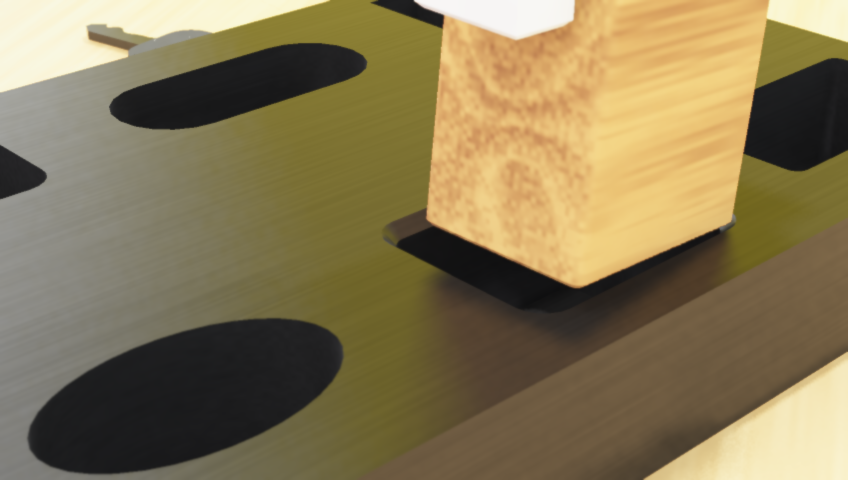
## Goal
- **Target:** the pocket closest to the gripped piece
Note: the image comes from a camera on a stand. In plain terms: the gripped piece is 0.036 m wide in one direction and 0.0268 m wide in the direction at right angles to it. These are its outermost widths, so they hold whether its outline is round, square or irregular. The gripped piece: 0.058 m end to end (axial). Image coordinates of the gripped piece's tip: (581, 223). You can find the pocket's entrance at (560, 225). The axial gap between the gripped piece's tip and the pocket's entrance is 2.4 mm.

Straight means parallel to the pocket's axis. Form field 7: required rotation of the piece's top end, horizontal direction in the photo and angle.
Left, 4.3°

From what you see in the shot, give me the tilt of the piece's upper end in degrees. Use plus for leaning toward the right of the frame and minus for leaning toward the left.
4.3°

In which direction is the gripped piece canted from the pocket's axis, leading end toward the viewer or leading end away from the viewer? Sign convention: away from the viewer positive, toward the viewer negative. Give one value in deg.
-3.7

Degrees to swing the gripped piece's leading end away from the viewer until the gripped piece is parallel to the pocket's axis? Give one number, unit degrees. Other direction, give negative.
3.7

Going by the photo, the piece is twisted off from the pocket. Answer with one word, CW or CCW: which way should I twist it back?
CW

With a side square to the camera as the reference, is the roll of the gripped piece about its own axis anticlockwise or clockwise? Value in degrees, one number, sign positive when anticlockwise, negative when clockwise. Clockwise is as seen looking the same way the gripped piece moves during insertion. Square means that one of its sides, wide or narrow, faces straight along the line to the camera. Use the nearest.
-35.0

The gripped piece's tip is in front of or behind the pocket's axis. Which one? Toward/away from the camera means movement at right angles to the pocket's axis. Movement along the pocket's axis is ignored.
In front

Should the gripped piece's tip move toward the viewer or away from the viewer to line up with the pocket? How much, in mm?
Away, 4 mm

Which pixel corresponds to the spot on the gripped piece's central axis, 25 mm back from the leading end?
(604, 48)

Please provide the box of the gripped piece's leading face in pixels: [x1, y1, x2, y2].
[428, 168, 728, 289]

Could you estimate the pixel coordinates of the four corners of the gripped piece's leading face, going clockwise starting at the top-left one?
(428, 222), (585, 168), (728, 223), (576, 289)

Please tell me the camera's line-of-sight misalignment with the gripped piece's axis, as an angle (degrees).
67.4°

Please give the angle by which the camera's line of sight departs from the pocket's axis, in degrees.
63.5°

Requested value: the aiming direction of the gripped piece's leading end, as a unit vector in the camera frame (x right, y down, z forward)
[-0.08, 0.91, 0.40]

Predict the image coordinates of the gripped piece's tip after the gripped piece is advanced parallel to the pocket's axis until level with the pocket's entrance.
(580, 238)
